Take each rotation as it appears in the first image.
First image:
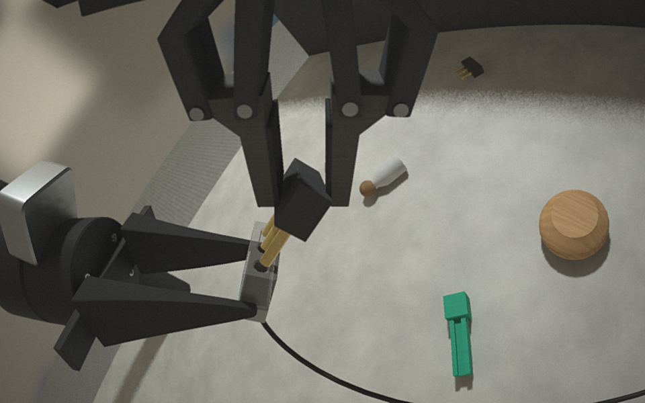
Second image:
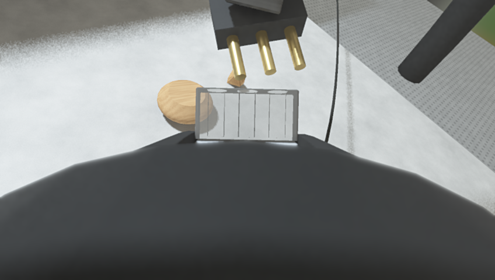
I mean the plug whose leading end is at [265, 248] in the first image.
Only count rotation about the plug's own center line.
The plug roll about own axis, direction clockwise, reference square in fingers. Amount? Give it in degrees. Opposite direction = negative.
-9

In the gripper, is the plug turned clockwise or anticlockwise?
anticlockwise

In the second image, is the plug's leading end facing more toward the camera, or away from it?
toward
